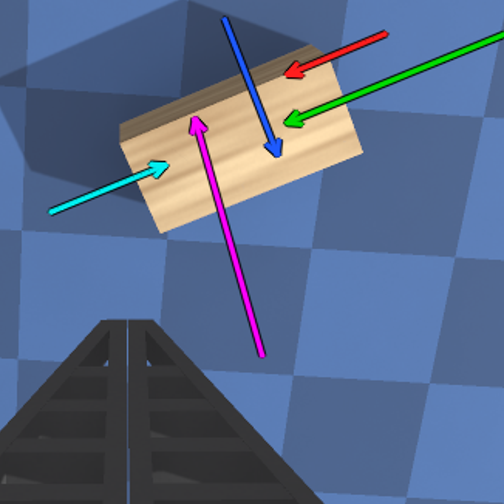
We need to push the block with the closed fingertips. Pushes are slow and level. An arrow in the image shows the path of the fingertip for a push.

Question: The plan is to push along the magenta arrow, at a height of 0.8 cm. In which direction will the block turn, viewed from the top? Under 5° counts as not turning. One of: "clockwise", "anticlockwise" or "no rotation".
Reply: clockwise

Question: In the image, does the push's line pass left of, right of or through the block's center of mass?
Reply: Left of it

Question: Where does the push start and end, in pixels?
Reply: From (262, 355) to (195, 119)
